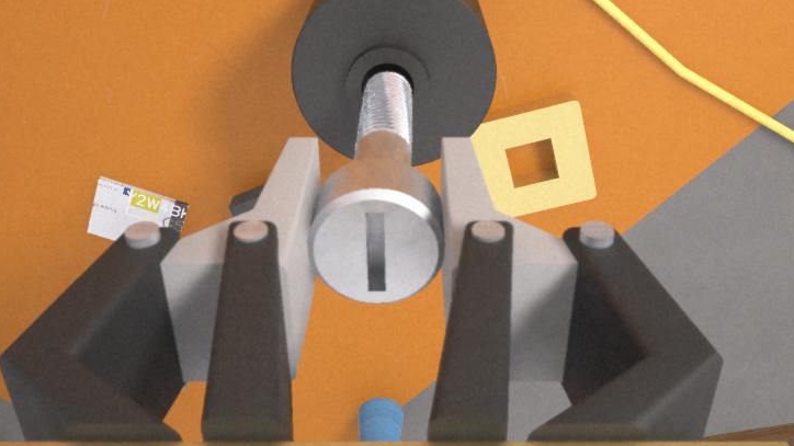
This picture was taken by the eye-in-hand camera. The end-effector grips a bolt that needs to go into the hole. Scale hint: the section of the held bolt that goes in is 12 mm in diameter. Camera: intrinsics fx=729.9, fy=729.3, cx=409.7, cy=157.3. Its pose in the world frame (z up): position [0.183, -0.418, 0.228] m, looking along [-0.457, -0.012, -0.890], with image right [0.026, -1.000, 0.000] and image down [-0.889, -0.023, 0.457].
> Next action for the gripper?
Shift the bolt 1.3 mm toward the camera. Then push it straight in.

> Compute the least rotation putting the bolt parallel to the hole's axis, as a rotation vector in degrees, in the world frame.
[0, 0, 0]

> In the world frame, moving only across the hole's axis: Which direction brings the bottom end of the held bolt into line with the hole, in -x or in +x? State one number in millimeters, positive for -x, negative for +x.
-1.3

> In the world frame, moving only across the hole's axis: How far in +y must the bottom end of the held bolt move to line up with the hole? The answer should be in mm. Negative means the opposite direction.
0.0
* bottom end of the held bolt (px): (387, 93)
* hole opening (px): (387, 88)
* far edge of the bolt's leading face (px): (386, 114)
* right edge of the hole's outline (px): (414, 90)
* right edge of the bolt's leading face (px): (410, 94)
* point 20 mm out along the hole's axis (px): (385, 121)

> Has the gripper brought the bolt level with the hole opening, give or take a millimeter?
yes
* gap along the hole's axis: 0.2 mm
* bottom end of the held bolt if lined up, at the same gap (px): (387, 88)
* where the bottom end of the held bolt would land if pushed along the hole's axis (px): (387, 92)
